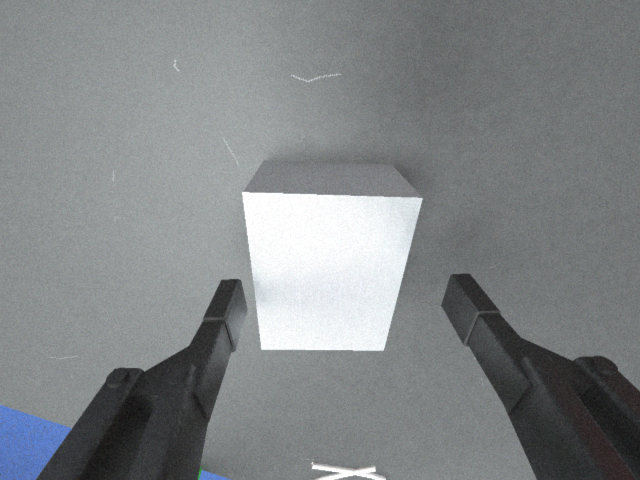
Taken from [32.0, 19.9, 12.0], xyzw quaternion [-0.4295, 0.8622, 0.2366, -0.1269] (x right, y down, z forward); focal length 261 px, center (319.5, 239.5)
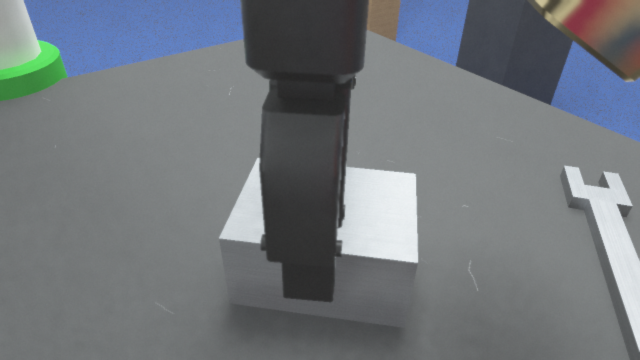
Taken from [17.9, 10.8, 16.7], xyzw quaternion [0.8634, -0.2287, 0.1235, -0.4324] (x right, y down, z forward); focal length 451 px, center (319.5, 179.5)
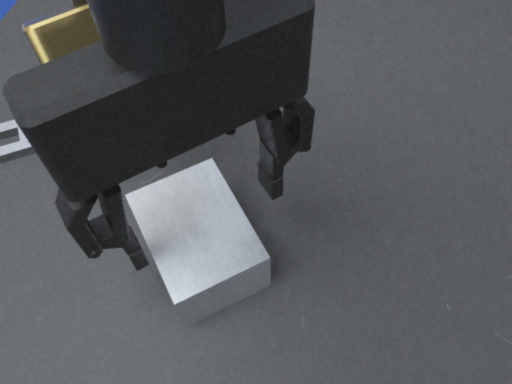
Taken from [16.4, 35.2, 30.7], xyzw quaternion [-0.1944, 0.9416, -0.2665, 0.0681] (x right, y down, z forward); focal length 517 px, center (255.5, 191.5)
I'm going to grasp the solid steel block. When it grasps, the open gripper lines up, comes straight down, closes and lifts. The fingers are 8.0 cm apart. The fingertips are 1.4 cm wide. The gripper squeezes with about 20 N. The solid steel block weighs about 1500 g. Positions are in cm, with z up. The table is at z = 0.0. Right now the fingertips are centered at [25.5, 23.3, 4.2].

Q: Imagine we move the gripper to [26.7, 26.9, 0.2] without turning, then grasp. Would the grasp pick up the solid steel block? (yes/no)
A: no

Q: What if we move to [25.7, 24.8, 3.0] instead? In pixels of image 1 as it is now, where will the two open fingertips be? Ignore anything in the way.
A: [224, 289] and [401, 285]

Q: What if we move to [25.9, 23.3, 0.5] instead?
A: [256, 240] and [411, 237]

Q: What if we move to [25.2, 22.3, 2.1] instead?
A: [278, 257] and [450, 253]

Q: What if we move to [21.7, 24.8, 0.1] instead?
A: [288, 297] and [419, 294]

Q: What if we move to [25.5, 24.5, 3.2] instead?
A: [232, 290] and [411, 286]

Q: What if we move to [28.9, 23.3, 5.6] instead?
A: [152, 260] and [419, 253]
